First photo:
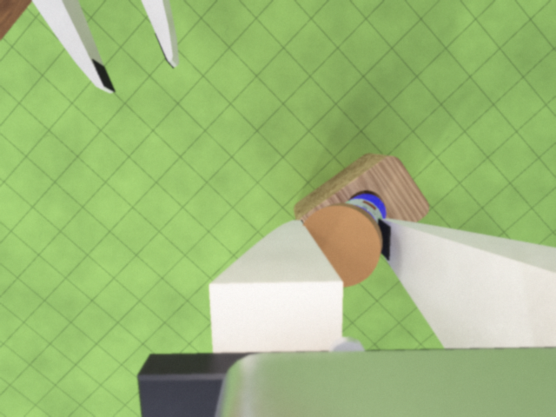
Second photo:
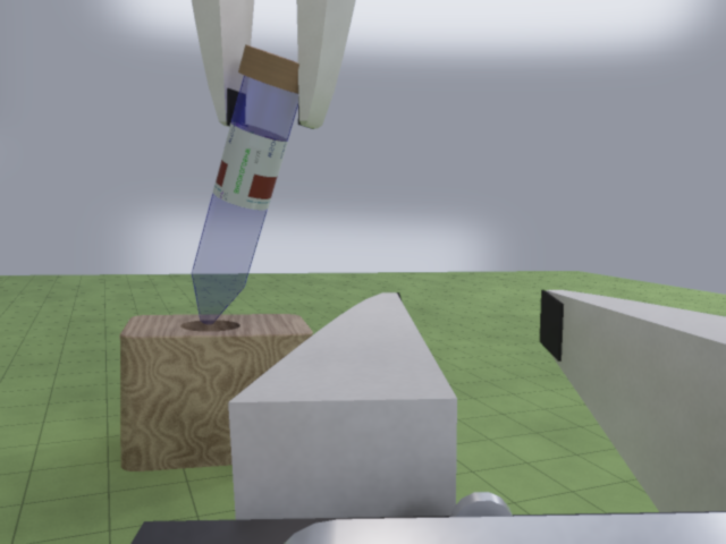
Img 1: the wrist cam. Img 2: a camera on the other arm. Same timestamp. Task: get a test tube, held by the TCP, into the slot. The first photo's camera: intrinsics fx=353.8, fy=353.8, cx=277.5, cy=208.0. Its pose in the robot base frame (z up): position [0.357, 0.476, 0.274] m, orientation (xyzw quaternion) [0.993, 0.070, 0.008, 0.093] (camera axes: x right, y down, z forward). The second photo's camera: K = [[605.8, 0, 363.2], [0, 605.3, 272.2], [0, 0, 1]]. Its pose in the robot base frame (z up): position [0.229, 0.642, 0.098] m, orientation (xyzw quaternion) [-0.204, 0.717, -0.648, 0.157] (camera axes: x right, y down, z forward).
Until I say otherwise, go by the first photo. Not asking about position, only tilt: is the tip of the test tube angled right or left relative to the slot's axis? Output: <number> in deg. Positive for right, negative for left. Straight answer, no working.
+20
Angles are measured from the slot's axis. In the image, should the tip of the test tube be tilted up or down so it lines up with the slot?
up
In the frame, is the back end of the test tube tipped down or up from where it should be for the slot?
up
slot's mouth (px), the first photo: [365, 209]
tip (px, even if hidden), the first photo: [369, 209]
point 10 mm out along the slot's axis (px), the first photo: [369, 212]
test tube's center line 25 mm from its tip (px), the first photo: [365, 214]
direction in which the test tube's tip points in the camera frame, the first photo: [0.33, -0.10, 0.94]
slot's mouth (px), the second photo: [210, 325]
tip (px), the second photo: [206, 321]
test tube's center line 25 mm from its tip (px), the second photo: [220, 272]
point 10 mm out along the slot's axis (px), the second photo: [211, 303]
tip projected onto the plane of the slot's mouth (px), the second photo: [206, 325]
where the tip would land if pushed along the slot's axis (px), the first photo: [368, 209]
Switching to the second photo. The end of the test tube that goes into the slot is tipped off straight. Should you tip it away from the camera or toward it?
toward
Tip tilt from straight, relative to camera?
15° away from the camera.
